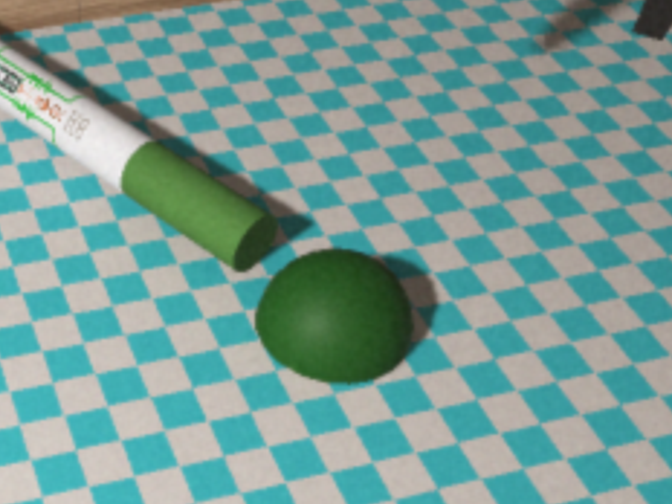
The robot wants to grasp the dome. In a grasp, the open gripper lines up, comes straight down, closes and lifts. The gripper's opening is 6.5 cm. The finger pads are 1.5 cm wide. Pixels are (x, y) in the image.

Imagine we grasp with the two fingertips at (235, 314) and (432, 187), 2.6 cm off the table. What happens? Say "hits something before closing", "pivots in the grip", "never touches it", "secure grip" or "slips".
never touches it
